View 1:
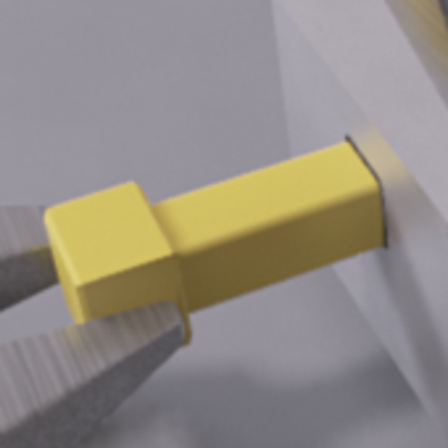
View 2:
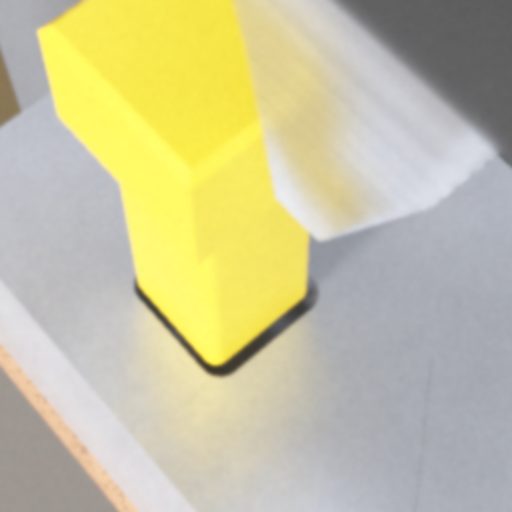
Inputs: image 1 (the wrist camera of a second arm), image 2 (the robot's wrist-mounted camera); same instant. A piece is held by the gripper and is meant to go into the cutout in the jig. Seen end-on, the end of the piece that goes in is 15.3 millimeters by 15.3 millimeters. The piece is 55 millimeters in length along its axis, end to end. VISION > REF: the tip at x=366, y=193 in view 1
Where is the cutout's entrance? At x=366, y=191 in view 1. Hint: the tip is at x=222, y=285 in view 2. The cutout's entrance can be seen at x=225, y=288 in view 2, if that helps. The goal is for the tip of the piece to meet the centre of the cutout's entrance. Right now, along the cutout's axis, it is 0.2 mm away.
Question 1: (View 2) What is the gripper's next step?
It's lined up and straight, so slide it straight in.
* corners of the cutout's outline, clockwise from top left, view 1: x=343, y=129, x=382, y=181, x=388, y=255, x=351, y=201
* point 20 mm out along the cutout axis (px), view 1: x=263, y=226
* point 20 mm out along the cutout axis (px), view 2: x=220, y=214
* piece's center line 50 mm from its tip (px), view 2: x=207, y=64
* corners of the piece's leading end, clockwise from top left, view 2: x=137, y=280, x=228, y=209, x=307, y=290, x=215, y=366
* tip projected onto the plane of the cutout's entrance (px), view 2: x=222, y=286
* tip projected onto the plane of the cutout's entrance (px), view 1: x=367, y=193
